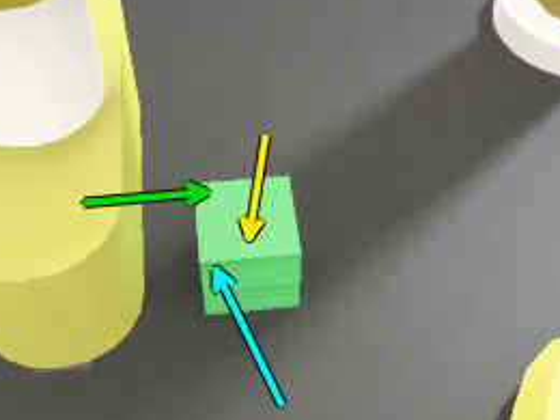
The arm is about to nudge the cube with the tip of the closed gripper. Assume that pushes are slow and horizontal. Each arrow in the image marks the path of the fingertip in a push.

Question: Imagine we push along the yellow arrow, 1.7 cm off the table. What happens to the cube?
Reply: It slides along with almost no turn.
